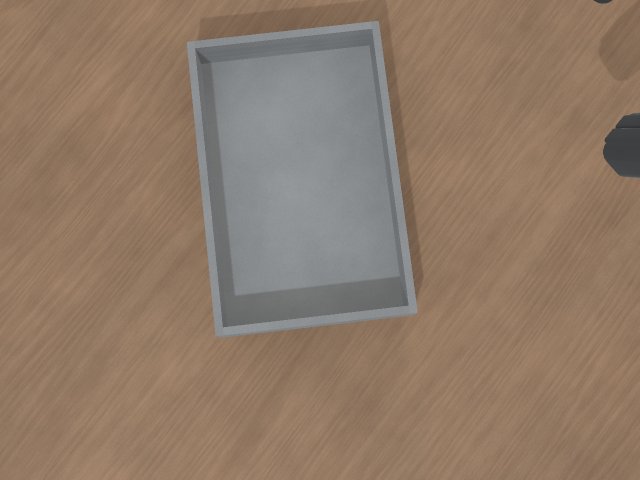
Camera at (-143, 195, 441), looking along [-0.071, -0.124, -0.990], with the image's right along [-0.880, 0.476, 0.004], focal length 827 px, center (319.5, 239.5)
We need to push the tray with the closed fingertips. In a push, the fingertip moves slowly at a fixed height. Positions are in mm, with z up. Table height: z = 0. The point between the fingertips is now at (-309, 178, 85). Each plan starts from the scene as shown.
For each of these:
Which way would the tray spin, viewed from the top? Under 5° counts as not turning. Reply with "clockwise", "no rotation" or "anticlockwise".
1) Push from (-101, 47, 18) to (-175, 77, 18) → clockwise
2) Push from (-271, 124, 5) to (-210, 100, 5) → anticlockwise
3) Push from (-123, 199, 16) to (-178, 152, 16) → anticlockwise
